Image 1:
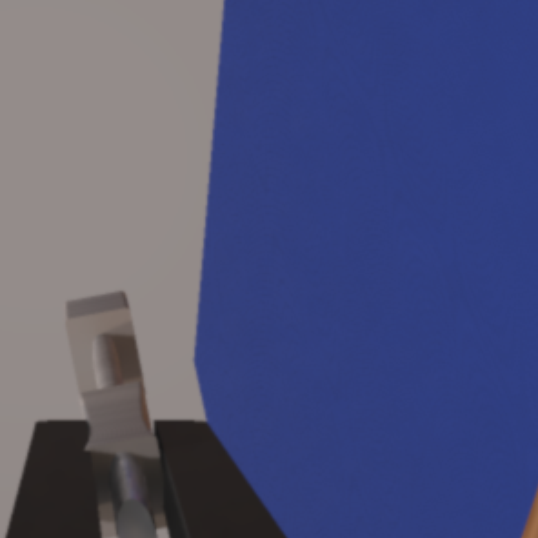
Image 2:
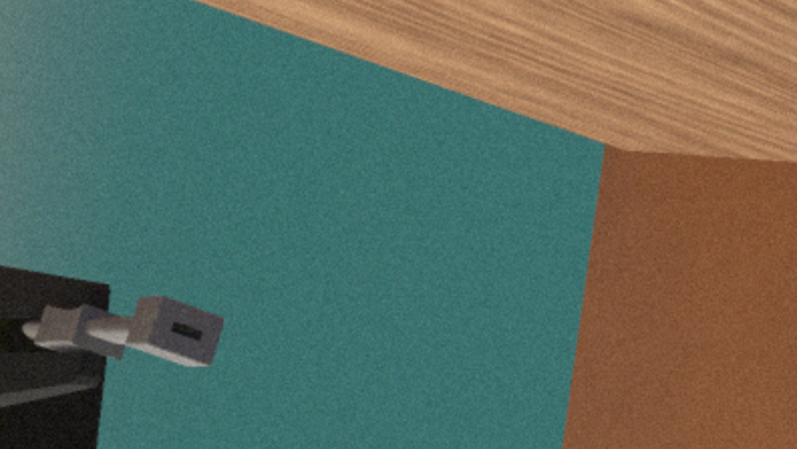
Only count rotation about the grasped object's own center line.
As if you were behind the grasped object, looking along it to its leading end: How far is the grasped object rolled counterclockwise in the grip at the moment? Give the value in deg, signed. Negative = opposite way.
11

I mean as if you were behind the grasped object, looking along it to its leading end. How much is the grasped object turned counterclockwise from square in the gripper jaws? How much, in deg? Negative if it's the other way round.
11

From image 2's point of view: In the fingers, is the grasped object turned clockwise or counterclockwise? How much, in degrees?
clockwise, 11°

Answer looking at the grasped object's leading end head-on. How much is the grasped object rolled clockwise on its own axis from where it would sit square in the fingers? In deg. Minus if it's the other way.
11
